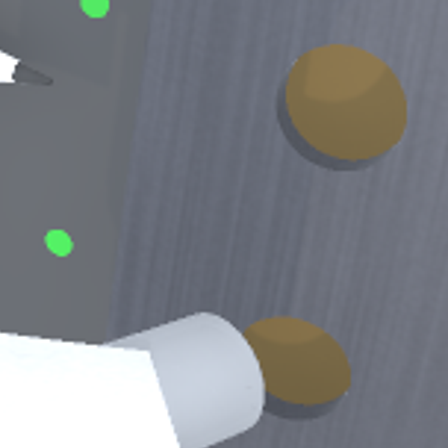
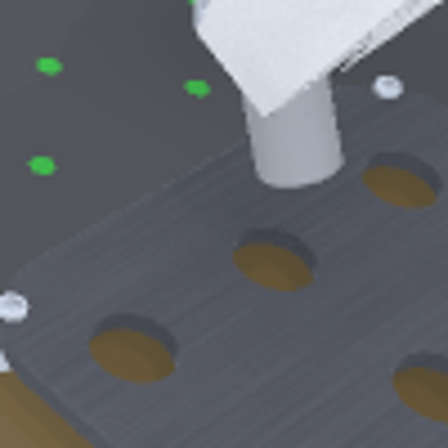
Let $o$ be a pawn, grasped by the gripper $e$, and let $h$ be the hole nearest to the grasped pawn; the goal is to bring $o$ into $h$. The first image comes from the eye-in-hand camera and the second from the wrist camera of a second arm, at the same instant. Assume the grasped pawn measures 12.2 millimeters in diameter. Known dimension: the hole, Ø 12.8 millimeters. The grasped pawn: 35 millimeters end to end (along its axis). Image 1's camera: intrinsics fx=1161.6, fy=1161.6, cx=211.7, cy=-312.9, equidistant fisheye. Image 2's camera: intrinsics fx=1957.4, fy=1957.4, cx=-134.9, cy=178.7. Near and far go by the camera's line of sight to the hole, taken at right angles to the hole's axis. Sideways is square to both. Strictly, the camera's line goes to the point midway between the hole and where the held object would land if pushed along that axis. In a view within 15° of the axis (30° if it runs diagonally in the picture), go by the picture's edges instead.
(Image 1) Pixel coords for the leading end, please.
[222, 371]
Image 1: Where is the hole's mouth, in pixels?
[290, 369]
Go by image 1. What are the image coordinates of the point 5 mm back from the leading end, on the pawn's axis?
[180, 387]
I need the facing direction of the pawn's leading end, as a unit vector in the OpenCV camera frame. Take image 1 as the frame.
[0.76, 0.07, 0.65]
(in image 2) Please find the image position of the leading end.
[300, 170]
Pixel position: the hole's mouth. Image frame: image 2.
[275, 258]
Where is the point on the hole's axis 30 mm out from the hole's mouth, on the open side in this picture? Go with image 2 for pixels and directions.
[329, 104]
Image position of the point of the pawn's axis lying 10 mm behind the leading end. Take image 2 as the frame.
[288, 107]
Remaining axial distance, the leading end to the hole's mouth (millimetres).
11.9 mm
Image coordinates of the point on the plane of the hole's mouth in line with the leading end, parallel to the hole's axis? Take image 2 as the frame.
[280, 228]
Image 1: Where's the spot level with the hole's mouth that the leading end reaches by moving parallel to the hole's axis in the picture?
[263, 316]
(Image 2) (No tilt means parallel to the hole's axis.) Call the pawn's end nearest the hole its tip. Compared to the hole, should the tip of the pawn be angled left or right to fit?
Left.
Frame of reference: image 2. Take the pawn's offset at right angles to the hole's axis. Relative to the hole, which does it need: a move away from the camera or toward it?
toward
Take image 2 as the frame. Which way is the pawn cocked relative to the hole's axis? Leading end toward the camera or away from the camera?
Toward
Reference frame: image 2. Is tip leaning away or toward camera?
toward
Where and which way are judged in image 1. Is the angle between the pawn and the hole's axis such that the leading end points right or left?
Right
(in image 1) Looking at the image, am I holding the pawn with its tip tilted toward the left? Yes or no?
No
